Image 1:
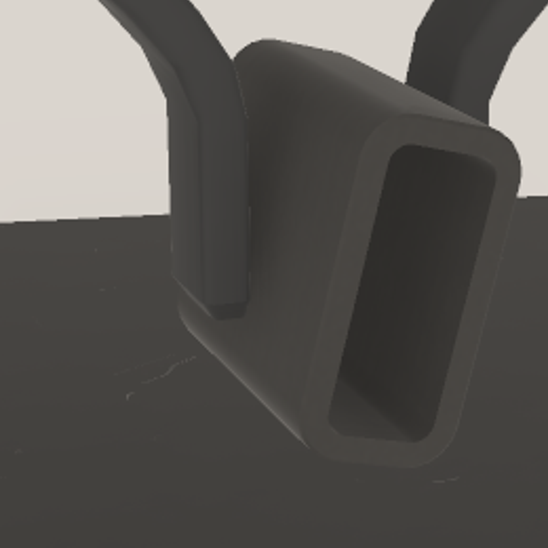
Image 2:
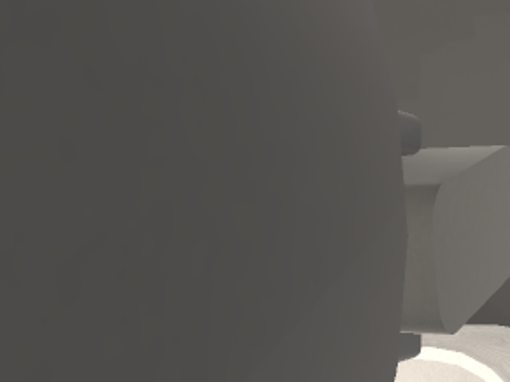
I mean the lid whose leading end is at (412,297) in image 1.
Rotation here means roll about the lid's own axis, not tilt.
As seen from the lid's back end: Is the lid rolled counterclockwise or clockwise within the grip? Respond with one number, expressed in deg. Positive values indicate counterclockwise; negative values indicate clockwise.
+13.9
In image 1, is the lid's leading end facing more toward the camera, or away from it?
toward
